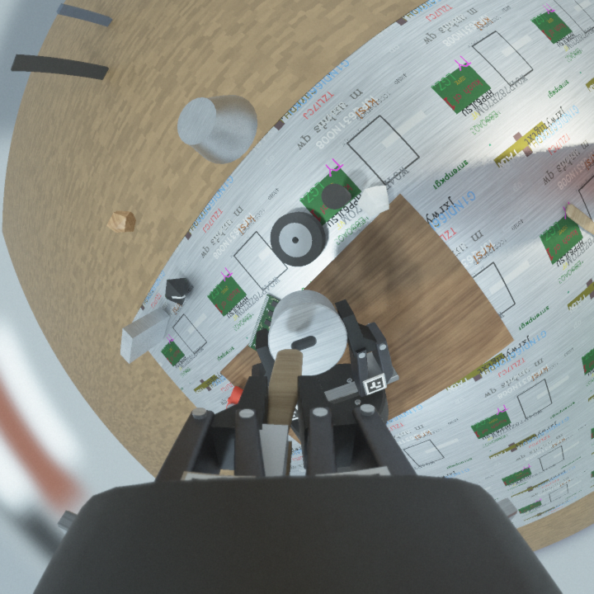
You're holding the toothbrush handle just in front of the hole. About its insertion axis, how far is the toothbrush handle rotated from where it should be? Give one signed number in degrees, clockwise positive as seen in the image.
+21°
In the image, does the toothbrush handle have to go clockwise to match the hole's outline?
No.
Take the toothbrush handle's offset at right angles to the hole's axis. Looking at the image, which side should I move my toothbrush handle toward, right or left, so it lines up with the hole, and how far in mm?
Right, 8.1 mm
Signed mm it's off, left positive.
8.1 mm
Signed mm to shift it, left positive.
-8.1 mm
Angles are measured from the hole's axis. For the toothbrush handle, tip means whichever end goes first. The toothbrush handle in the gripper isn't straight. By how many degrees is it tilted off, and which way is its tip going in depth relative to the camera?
2°, tip toward the camera
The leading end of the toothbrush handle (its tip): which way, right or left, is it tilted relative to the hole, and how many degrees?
Right, 4°
